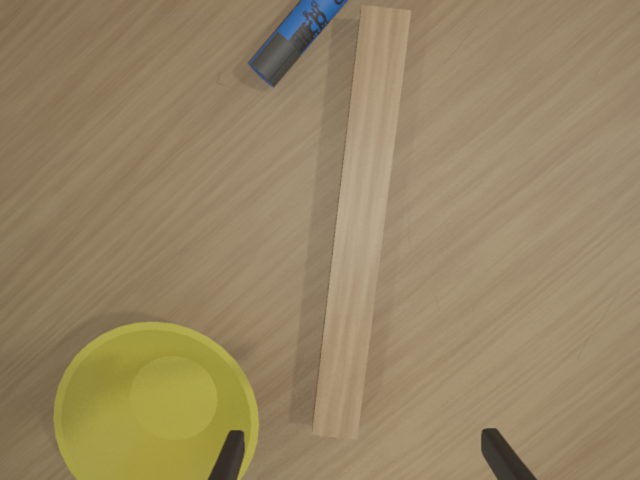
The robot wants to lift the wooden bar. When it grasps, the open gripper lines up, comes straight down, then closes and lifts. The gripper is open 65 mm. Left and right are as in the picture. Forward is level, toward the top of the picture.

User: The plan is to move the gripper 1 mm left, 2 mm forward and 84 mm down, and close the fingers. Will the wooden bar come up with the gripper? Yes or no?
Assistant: No

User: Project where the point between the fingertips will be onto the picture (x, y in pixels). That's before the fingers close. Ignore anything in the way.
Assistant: (344, 339)
